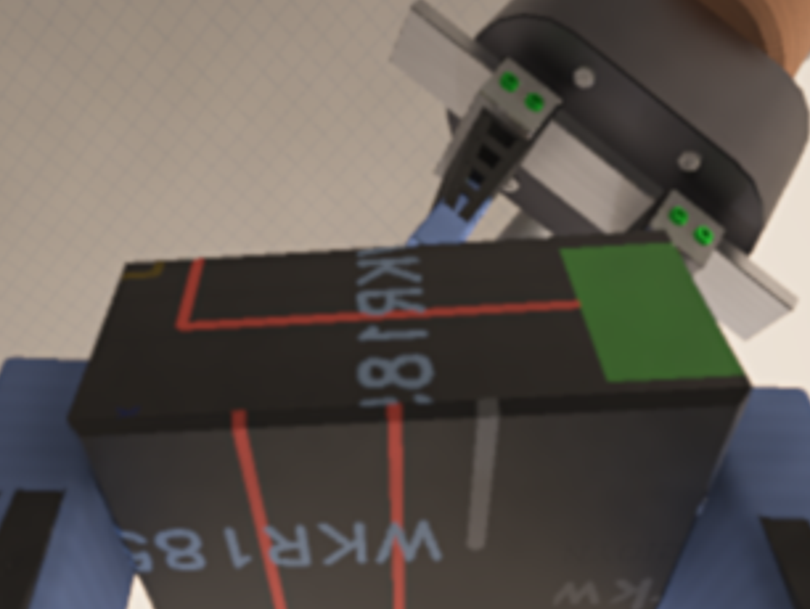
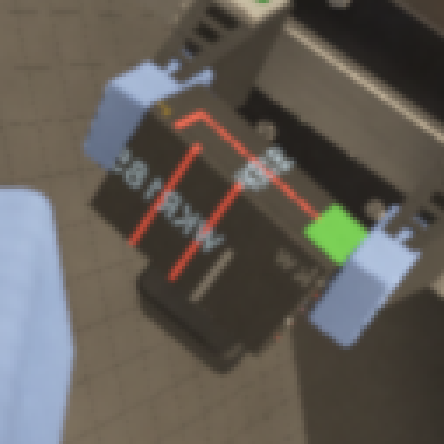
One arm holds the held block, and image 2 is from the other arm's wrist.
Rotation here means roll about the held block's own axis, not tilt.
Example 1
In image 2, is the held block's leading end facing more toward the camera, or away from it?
Toward

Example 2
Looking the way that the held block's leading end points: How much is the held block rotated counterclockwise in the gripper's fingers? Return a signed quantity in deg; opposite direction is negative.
6
